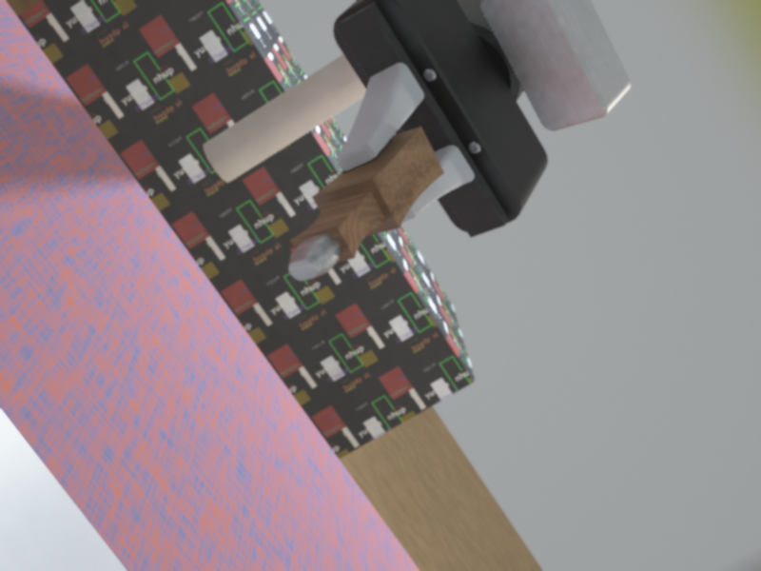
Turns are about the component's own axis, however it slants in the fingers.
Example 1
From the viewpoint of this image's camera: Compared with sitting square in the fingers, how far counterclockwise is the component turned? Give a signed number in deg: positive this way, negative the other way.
-5

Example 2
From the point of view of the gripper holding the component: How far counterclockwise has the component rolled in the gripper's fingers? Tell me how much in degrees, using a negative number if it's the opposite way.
5
